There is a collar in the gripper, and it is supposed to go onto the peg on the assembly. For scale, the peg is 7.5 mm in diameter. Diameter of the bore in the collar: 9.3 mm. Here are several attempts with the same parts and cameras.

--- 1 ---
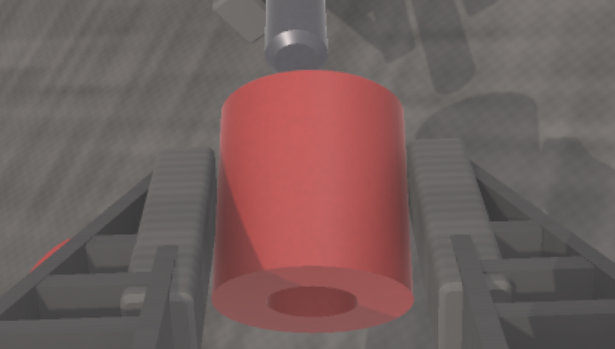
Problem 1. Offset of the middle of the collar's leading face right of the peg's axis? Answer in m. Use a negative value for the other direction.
0.002
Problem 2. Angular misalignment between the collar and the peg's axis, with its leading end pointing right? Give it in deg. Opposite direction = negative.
2
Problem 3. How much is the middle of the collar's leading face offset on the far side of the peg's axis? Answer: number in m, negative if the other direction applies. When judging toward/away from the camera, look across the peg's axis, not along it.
0.000
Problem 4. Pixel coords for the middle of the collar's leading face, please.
(312, 115)
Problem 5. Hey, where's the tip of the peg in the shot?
(296, 61)
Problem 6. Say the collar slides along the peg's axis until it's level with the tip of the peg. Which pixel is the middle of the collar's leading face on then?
(310, 61)

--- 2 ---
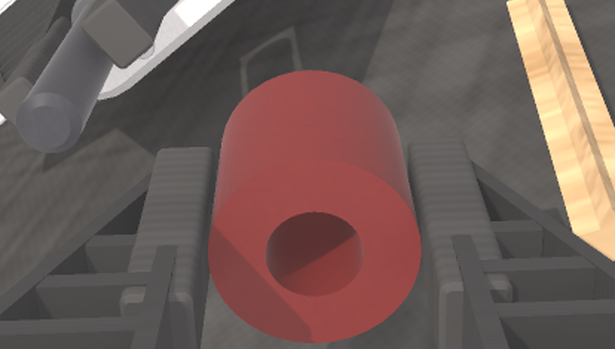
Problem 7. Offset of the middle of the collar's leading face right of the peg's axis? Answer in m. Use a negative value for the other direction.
0.029
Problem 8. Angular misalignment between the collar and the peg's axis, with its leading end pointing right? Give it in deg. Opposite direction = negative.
-1
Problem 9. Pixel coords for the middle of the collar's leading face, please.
(310, 151)
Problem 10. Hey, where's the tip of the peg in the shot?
(47, 127)
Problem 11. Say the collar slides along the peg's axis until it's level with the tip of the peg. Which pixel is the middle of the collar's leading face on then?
(310, 145)

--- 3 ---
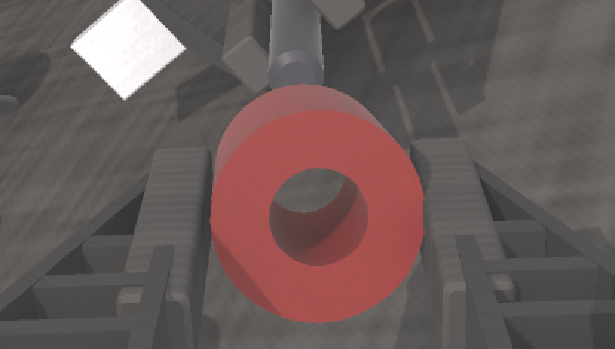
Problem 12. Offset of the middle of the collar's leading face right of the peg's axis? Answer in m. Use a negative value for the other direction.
0.001
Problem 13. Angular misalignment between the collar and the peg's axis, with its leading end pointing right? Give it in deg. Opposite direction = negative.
-3
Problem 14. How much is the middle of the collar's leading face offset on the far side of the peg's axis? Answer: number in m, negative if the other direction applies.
0.001
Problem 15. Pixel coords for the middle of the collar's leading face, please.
(303, 172)
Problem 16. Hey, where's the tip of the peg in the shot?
(296, 80)
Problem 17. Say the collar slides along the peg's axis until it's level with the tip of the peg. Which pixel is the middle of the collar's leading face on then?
(302, 90)

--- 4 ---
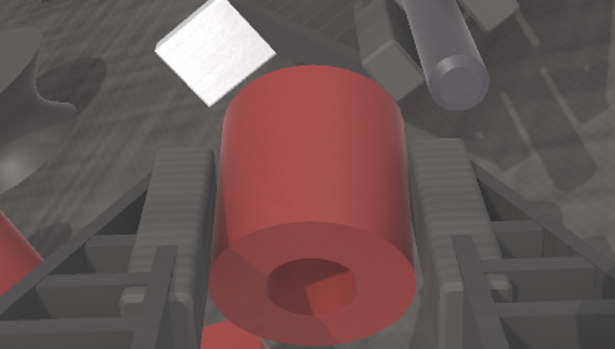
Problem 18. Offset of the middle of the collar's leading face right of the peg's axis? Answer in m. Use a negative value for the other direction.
-0.018
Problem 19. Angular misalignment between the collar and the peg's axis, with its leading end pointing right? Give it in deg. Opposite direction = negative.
6
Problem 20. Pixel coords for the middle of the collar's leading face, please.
(313, 129)
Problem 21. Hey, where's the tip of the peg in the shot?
(460, 86)
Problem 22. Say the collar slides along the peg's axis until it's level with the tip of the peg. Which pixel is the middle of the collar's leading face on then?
(311, 88)
